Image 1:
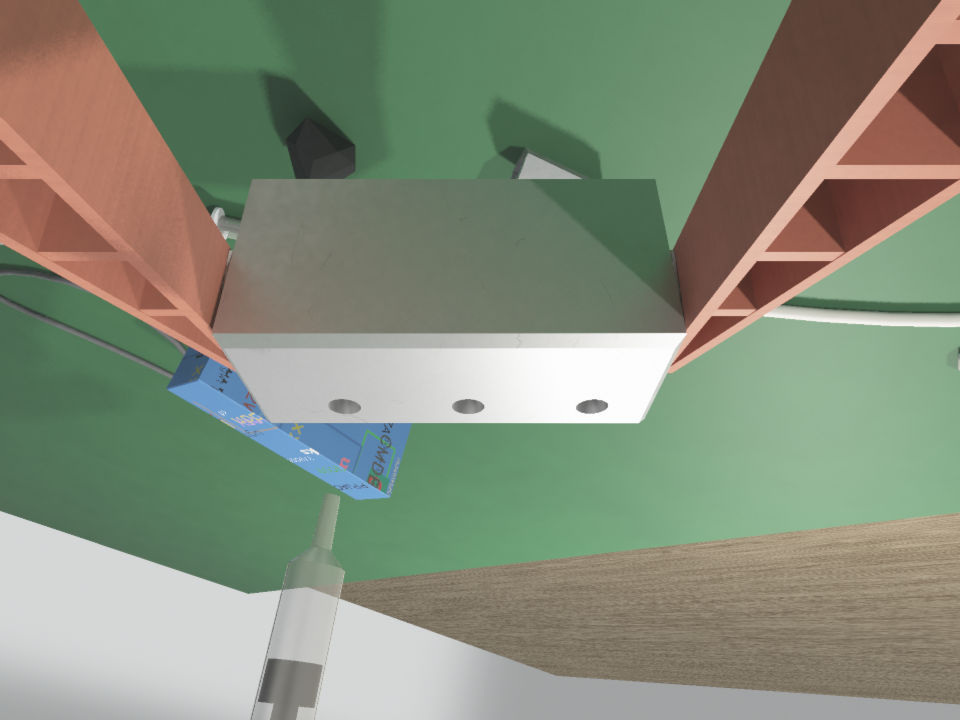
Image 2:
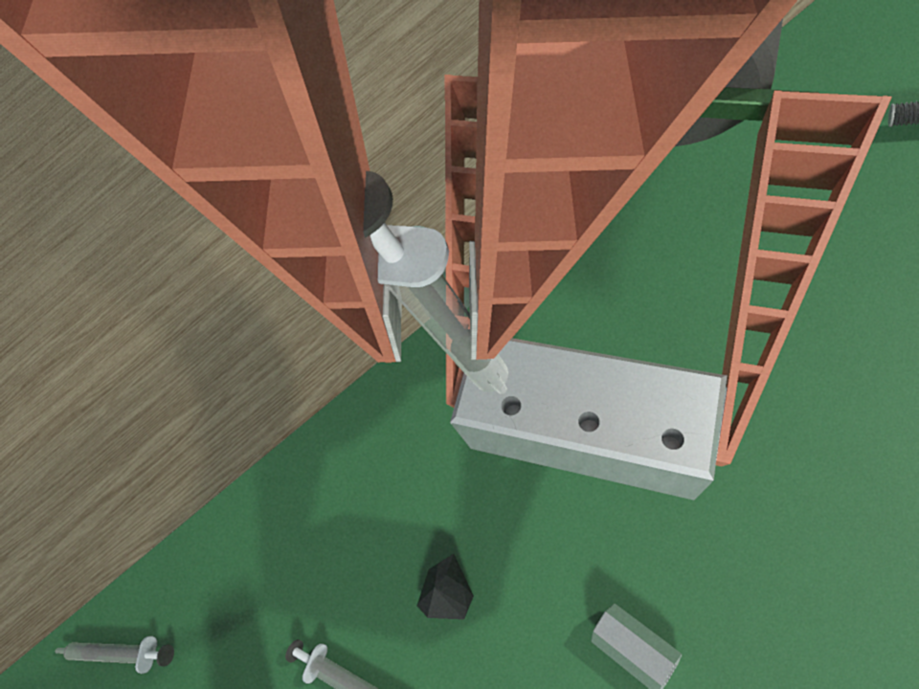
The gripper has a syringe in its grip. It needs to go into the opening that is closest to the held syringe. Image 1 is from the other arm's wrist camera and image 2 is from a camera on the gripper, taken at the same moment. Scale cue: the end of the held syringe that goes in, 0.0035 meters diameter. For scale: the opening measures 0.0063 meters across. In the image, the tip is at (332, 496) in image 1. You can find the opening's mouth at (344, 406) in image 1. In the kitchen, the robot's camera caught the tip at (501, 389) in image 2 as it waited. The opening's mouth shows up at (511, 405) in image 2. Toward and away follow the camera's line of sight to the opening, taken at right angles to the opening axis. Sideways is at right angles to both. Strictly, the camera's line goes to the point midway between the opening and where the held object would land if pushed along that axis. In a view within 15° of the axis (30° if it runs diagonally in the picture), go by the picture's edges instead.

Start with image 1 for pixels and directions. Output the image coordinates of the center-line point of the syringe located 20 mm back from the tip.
(306, 614)
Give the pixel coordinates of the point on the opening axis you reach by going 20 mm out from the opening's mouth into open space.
(331, 507)
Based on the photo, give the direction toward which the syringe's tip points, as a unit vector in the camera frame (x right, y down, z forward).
[0.10, -0.87, 0.49]
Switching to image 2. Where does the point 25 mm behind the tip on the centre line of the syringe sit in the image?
(477, 358)
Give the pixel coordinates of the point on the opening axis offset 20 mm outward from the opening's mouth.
(502, 384)
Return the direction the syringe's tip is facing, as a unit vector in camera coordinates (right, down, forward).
[0.30, 0.37, 0.88]
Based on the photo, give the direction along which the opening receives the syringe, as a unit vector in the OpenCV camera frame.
[0.20, 0.38, 0.90]
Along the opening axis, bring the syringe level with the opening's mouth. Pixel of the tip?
(509, 407)
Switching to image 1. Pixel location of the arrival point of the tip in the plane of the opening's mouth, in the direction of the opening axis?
(343, 408)
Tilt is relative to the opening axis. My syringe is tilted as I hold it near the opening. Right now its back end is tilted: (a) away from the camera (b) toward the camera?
a
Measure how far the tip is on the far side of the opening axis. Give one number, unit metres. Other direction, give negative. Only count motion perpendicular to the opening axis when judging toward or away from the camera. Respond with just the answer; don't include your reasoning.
0.0006
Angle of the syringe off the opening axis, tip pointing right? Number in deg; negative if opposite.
5
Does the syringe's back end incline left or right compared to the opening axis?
Left
